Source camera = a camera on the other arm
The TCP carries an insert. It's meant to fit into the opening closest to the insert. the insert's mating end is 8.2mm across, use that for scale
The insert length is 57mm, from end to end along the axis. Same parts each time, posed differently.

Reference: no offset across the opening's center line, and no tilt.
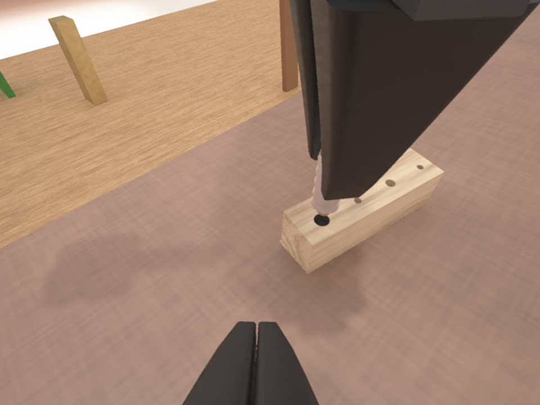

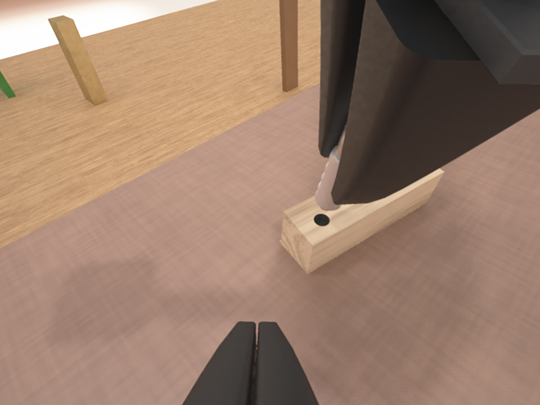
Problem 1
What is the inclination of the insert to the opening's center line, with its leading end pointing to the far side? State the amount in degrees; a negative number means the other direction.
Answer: 6

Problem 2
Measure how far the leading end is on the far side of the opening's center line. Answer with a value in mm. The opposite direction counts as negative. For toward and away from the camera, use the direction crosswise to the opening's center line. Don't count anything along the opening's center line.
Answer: 1.2
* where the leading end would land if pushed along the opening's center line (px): (323, 218)
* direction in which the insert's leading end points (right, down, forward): [-0.09, 0.54, 0.84]
